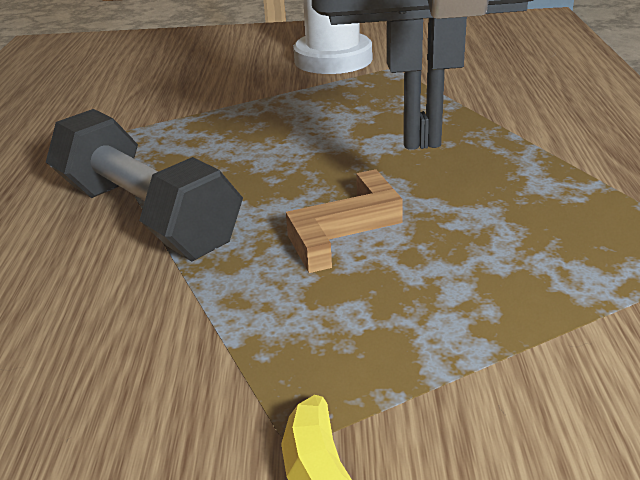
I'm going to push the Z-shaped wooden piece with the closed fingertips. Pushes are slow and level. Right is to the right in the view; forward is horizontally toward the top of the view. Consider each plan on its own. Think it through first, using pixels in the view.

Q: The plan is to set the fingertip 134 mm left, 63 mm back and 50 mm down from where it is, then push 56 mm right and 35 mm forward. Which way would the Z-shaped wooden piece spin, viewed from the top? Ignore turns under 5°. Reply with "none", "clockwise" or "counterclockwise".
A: Center of mass: [345, 217]
Path: [231, 261] to [315, 230]
Looking along the push, its line passes 1 mm left of the center of mass.
That leaves almost no lever to turn it.
Answer: none

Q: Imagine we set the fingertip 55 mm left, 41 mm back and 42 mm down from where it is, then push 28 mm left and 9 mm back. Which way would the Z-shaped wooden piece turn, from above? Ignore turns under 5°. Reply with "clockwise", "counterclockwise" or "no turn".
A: Center of mass: [345, 217]
Path: [347, 229] to [306, 238]
Looking along the push, its line passes 25 mm left of the center of mass.
Pushing on the left turns it clockwise.
Answer: clockwise
